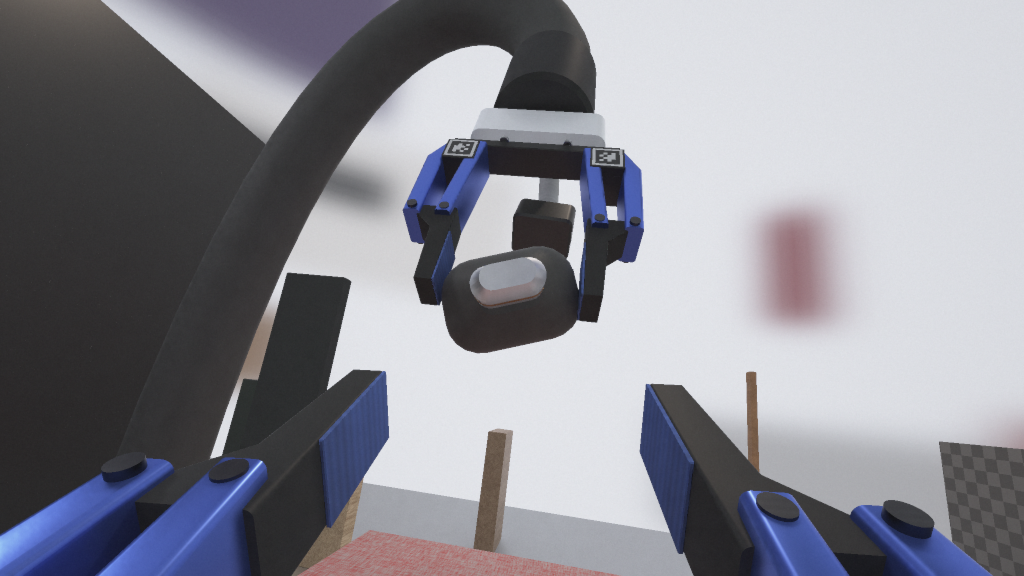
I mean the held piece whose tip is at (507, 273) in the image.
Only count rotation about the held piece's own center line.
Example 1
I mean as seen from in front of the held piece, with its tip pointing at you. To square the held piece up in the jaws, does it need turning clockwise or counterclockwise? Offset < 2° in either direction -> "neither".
clockwise
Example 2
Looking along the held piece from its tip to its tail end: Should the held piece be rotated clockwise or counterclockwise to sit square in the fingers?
clockwise
